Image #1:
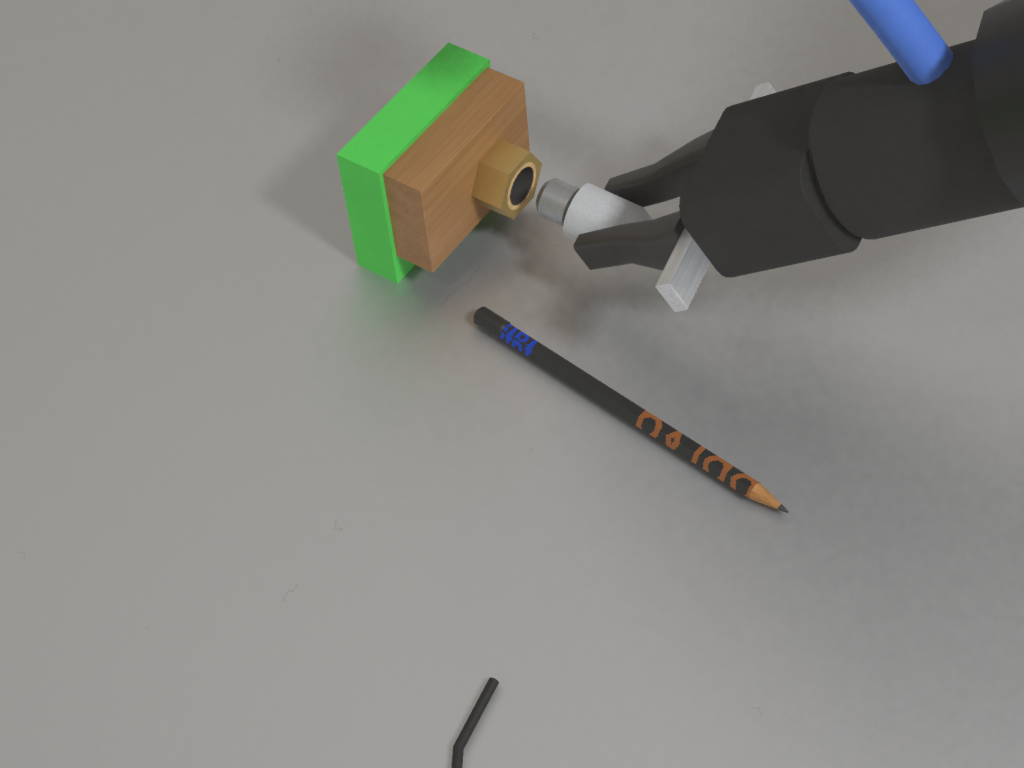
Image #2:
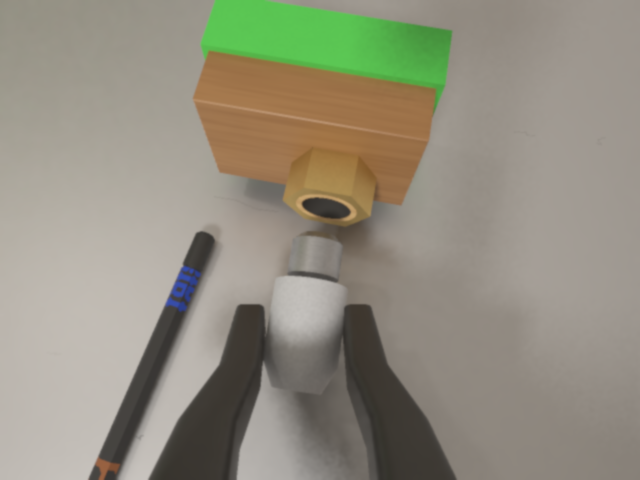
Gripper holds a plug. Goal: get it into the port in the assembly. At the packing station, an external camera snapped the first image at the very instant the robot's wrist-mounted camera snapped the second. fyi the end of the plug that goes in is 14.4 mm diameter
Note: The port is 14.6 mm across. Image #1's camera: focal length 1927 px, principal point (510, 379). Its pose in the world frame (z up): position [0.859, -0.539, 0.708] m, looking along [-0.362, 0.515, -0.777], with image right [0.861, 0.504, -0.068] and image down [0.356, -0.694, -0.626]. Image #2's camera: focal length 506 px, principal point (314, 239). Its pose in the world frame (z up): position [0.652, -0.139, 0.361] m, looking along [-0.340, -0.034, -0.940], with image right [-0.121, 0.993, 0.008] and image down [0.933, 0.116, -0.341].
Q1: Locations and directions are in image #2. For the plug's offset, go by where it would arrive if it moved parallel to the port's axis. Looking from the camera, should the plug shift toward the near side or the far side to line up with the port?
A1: Far side

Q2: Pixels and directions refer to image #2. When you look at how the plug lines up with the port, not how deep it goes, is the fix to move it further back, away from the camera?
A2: Yes

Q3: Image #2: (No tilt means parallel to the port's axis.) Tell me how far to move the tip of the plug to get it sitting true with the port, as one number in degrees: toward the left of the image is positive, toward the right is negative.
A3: -3°

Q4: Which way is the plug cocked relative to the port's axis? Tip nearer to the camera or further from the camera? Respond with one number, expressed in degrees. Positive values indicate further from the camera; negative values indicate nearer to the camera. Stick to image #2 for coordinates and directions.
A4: -4

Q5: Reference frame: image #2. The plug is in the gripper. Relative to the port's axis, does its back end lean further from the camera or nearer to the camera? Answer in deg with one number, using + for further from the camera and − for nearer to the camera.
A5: +4
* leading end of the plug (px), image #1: (543, 194)
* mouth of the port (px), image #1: (521, 186)
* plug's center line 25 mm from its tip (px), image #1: (605, 222)
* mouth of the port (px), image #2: (326, 208)
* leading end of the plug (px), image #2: (318, 236)
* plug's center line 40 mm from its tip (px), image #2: (297, 382)
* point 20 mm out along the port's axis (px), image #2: (312, 273)
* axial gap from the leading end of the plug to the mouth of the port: 9.3 mm
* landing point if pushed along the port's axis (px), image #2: (325, 206)
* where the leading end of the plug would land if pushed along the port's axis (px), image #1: (521, 184)
